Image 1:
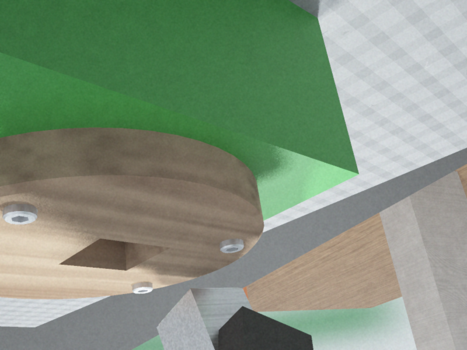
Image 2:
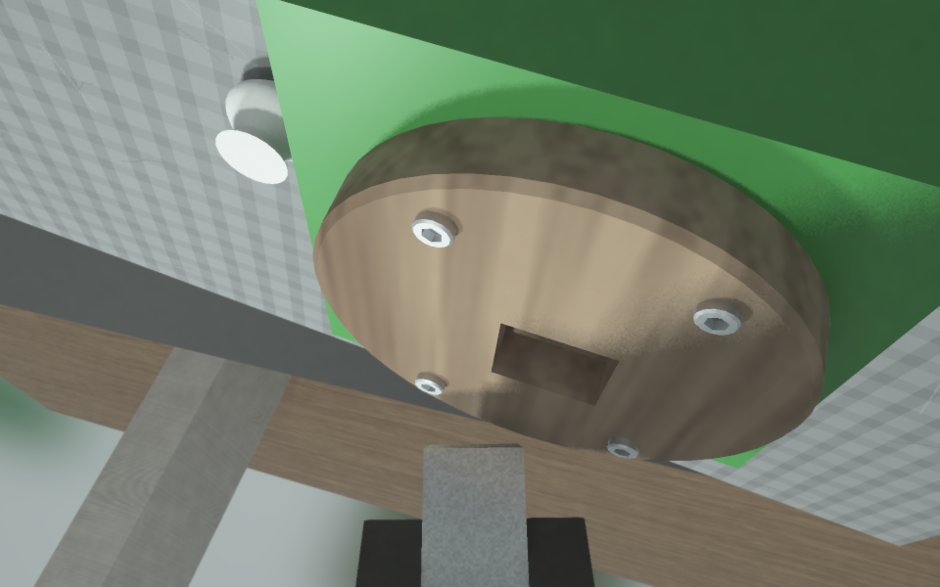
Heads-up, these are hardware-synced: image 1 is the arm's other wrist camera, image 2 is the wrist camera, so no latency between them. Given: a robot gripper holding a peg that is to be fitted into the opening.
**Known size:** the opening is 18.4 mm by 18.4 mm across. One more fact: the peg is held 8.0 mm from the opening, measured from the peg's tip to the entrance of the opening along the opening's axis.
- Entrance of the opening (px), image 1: (114, 256)
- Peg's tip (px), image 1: (198, 304)
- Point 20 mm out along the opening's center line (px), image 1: (119, 344)
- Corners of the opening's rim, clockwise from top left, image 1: (58, 264), (100, 238), (170, 247), (126, 270)
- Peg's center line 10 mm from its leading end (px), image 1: (212, 337)
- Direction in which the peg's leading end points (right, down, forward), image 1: [-0.38, -0.73, 0.57]
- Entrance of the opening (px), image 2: (550, 366)
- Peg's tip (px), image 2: (473, 455)
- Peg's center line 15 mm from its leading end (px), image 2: (474, 537)
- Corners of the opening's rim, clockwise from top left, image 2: (500, 323), (619, 361), (594, 406), (491, 371)
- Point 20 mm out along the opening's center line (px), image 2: (514, 484)
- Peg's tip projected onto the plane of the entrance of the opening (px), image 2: (486, 418)
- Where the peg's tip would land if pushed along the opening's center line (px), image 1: (195, 276)

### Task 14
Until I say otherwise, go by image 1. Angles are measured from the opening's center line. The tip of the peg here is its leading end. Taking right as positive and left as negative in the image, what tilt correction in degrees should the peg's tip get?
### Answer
13°

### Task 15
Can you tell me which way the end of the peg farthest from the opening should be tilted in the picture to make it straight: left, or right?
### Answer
Left

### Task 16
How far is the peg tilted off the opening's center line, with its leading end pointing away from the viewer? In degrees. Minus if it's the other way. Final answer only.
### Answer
14

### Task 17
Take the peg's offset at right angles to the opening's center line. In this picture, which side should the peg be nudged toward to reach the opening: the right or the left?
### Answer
It should be nudged toward the left.

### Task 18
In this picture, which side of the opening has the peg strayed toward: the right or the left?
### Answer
It has strayed toward the right.

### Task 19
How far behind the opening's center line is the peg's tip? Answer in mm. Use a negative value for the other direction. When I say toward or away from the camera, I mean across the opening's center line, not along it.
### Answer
25.5

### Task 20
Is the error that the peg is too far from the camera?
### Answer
Yes

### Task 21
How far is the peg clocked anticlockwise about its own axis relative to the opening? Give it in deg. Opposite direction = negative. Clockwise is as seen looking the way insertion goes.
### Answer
3

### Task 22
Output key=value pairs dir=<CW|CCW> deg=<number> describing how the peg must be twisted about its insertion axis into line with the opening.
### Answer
dir=CW deg=3

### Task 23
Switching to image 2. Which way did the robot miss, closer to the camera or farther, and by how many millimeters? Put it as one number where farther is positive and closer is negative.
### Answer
+31.3 mm

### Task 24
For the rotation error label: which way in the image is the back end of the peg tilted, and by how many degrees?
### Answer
Right, 19°
